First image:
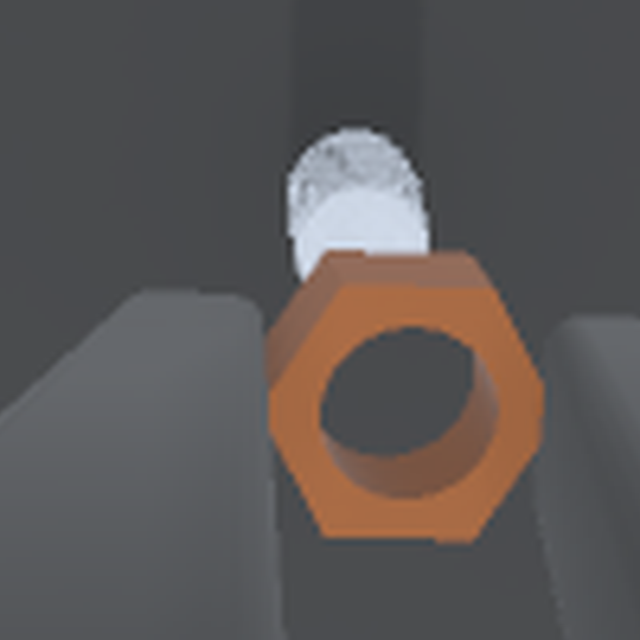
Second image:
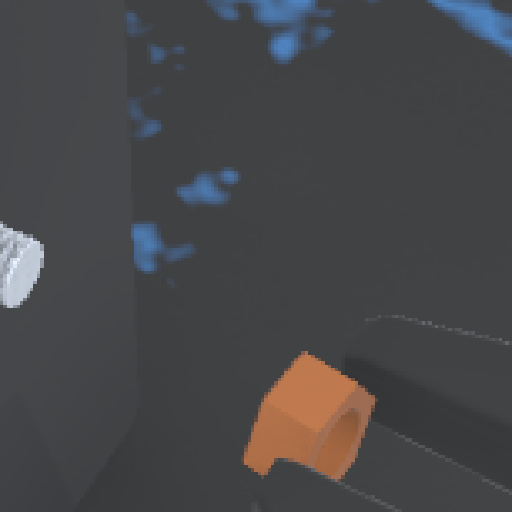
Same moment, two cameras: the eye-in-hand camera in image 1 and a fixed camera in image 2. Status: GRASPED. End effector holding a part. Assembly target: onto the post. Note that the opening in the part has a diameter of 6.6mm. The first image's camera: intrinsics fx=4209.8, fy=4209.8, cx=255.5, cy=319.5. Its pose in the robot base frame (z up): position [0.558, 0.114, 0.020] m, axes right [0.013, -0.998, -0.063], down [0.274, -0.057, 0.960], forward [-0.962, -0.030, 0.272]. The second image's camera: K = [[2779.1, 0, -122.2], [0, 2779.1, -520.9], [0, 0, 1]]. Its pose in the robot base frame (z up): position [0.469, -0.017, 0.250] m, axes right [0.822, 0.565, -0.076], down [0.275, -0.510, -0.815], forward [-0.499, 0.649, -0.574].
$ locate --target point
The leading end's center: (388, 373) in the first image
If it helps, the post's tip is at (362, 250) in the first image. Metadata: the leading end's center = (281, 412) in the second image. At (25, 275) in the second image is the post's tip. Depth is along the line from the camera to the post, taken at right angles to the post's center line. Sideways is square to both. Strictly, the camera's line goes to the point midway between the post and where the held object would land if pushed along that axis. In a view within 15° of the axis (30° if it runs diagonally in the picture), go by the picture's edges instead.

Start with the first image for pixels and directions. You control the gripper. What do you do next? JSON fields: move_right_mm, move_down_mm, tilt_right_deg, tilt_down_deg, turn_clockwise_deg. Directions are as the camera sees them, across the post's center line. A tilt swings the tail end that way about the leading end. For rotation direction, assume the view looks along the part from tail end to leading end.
{"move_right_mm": -0.1, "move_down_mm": 1.4, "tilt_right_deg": -6, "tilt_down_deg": 0, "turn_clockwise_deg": 0}
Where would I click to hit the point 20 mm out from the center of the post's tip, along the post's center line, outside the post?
(381, 384)
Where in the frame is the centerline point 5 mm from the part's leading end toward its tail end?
(408, 412)
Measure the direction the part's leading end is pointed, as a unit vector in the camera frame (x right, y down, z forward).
[-0.12, -0.27, 0.95]
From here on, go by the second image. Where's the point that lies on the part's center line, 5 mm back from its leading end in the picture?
(335, 446)
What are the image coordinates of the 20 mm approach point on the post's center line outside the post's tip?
(242, 381)
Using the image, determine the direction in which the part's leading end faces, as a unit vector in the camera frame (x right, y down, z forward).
[-0.76, -0.33, 0.56]
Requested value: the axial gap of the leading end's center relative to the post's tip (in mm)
23
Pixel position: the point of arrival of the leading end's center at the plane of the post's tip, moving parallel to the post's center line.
(26, 286)
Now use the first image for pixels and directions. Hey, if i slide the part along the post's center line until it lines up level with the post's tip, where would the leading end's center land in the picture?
(364, 217)
